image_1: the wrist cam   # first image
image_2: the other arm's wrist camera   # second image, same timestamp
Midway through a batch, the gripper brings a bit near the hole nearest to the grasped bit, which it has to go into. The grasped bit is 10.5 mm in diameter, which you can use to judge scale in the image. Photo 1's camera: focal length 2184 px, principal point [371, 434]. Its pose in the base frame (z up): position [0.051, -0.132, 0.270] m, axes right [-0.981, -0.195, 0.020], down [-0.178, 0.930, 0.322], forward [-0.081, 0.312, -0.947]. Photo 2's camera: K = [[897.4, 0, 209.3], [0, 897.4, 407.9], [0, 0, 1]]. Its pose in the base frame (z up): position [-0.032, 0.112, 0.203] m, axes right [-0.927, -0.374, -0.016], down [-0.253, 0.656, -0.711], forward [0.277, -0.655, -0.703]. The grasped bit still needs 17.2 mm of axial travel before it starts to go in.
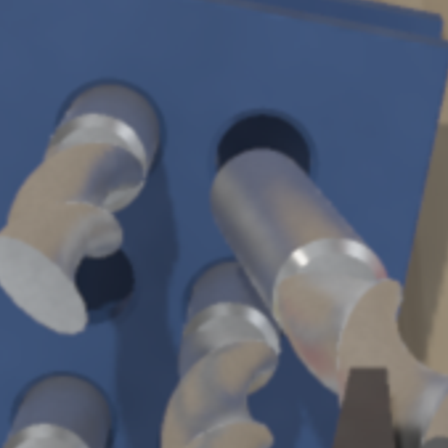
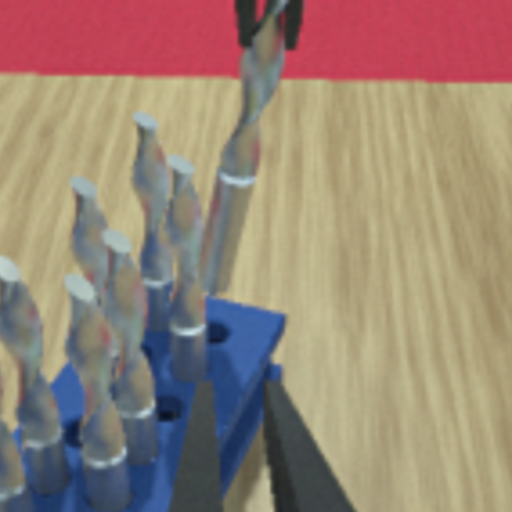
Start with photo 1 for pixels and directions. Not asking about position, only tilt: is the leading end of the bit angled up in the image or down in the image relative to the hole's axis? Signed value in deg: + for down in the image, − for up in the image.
-1
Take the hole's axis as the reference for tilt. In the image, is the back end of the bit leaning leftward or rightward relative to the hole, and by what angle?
Rightward, 11°
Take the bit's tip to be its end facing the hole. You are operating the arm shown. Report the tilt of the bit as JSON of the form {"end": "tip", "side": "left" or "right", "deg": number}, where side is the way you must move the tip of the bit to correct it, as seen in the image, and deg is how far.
{"end": "tip", "side": "right", "deg": 11}
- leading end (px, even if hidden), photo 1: [258, 197]
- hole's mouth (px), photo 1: [262, 163]
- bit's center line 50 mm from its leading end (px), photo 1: [359, 334]
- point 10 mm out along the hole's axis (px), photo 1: [260, 182]
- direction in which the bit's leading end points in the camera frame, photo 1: [-0.22, -0.33, 0.92]
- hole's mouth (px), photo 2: [211, 331]
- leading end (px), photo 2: [210, 285]
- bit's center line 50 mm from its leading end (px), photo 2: [245, 132]
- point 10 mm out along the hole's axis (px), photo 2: [210, 305]
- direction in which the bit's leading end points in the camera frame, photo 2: [-0.17, 0.66, 0.73]
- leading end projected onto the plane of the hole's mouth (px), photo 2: [211, 331]
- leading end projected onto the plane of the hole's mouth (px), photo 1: [263, 163]
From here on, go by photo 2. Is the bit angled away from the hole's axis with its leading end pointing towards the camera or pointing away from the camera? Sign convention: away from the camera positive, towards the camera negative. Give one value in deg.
3
